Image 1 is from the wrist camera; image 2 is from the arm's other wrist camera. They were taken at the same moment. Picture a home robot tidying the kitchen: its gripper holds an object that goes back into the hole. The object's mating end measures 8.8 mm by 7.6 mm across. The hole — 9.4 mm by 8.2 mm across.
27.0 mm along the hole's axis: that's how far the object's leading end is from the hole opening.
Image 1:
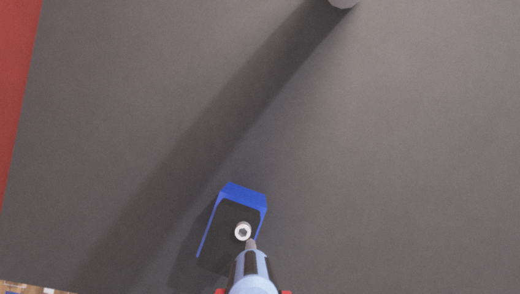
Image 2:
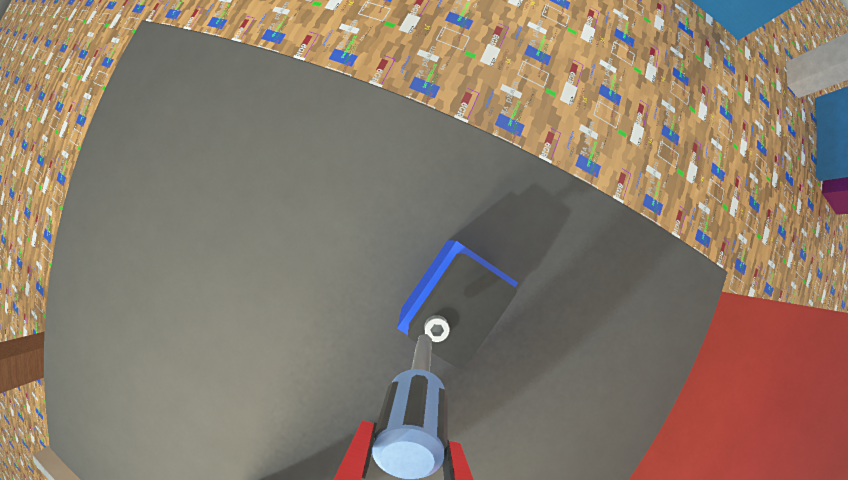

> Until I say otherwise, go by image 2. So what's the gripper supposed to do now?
Tilt the object's back end 4° right and 7° up in the image, pivoting on its tip. Turn it 18° clockwise, as seen from its back end. Shift the object 8.6 mm right and 1.4 mm down in the image. Then push it straight in.
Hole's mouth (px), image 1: x=242, y=232
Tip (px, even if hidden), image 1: x=250, y=243
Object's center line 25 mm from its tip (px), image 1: x=251, y=252
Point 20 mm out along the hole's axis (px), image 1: x=241, y=240
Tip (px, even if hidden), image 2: x=424, y=340
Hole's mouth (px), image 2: x=437, y=330
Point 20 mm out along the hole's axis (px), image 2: x=439, y=338
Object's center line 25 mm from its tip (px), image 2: x=422, y=359
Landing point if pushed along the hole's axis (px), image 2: x=423, y=328
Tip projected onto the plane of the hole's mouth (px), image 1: x=251, y=231

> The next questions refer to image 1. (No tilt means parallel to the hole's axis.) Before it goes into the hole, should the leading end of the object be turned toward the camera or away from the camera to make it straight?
toward

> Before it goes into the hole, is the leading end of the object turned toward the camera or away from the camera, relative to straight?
away

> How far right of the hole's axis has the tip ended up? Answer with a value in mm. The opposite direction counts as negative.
8.6

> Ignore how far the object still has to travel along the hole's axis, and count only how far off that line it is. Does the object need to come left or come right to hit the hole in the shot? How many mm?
Left, 8.6 mm

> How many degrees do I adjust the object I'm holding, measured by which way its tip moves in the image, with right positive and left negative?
2°

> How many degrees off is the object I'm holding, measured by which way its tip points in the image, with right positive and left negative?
-2°
